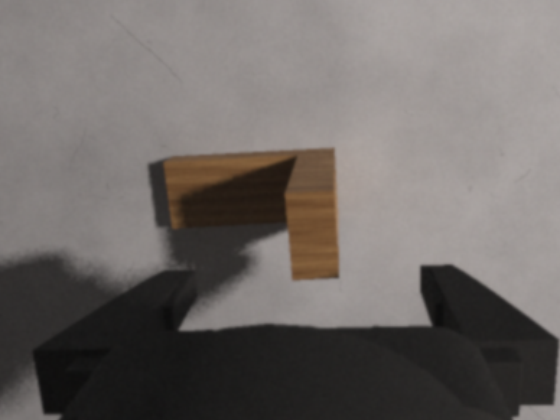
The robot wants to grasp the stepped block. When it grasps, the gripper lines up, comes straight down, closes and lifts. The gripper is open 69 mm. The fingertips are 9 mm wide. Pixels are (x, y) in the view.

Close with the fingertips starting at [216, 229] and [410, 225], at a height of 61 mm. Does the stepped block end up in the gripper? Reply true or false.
true
